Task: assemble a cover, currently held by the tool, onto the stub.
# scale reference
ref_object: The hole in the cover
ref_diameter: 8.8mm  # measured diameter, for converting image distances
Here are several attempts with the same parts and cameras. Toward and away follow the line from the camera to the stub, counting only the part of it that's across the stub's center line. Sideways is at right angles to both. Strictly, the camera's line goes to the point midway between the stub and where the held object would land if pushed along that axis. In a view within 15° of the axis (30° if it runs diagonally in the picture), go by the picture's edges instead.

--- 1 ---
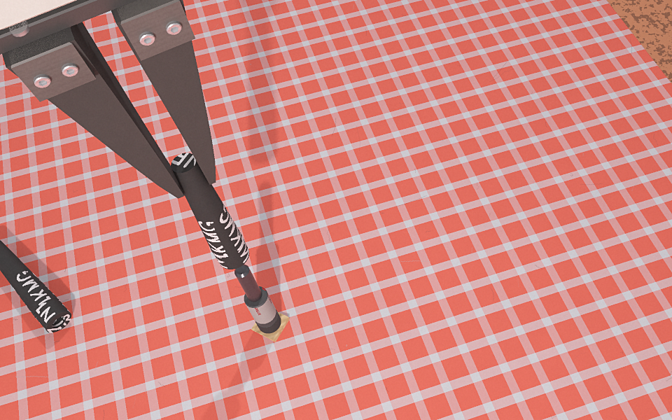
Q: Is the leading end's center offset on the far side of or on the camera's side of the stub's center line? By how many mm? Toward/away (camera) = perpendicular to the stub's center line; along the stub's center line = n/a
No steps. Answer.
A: 0 mm
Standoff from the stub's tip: 14 mm

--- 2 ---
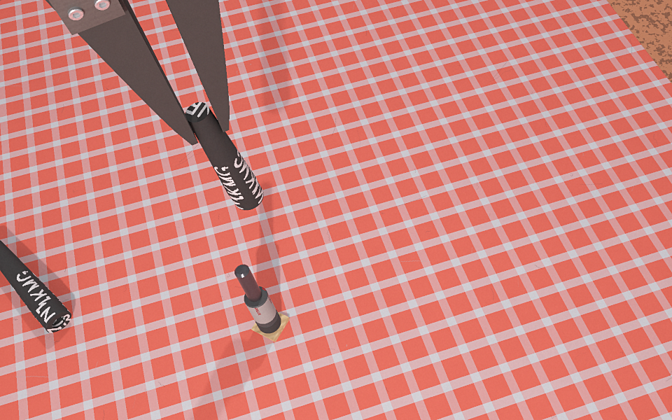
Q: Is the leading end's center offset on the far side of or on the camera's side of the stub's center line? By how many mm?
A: Far side, 26 mm
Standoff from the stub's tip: 19 mm

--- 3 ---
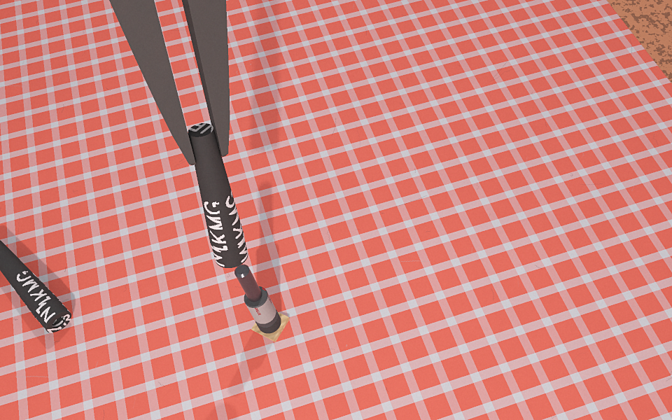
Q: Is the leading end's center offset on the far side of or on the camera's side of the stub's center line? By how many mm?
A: Camera's side, 4 mm
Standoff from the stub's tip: 19 mm

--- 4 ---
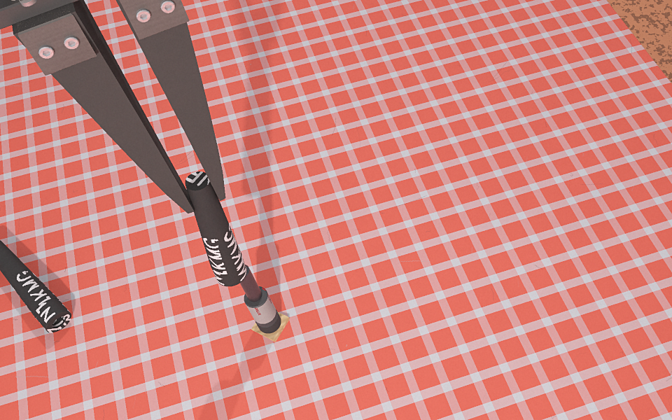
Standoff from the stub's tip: 1 mm

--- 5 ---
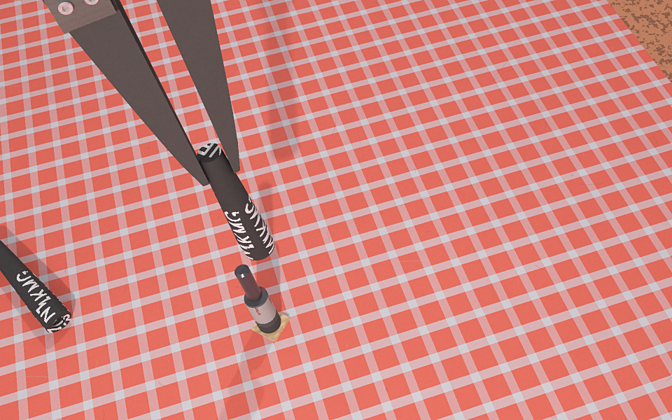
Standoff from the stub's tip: 11 mm

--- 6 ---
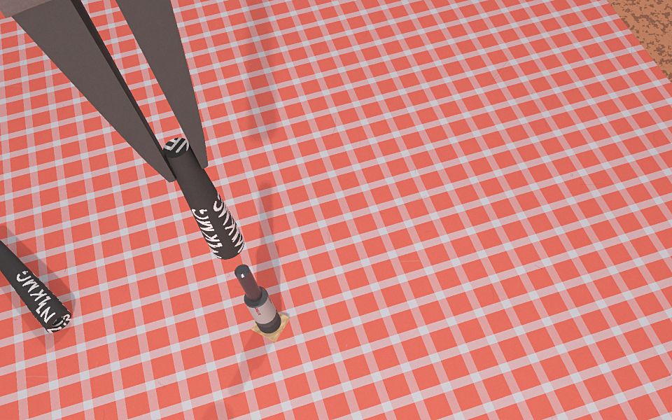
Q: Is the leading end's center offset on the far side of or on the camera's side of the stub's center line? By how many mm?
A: 0 mm
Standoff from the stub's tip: 23 mm

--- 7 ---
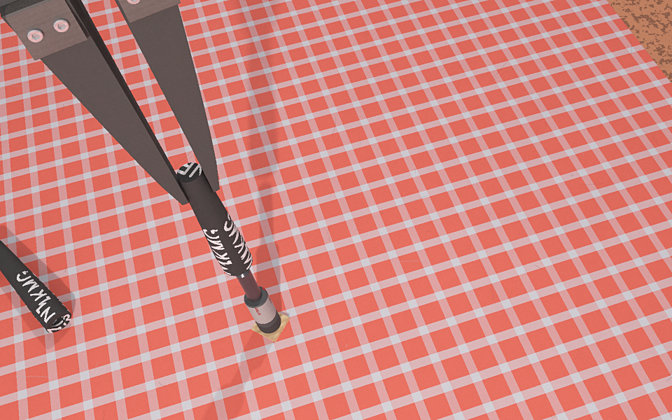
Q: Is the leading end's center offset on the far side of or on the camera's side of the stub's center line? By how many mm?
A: 0 mm
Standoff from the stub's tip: 7 mm

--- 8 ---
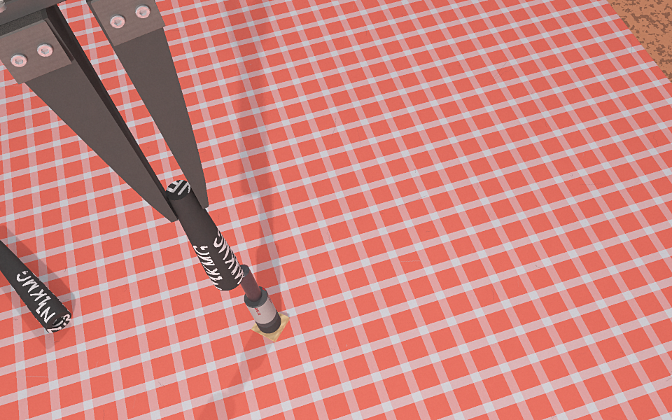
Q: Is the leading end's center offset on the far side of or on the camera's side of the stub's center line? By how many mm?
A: Camera's side, 3 mm
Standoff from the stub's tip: 4 mm
